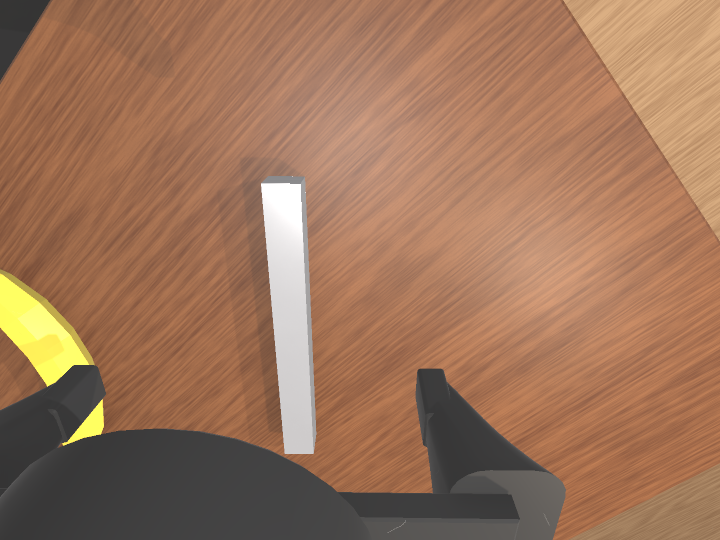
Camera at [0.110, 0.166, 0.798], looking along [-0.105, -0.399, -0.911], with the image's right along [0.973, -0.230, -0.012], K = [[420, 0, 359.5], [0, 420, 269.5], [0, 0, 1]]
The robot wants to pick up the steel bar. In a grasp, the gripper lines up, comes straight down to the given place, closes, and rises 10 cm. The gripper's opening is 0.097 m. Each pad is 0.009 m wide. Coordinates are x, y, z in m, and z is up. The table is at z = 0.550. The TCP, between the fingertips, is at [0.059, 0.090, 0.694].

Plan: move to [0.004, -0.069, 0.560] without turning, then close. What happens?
It swings in the fingers, since they grip too far from its center of mass.

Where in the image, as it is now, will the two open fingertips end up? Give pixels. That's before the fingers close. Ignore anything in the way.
[236, 442] and [363, 443]

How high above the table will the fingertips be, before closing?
0.010 m

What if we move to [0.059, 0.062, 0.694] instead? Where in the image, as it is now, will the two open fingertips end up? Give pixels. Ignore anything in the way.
[142, 445] and [430, 448]

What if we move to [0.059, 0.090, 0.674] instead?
[135, 342] and [409, 345]
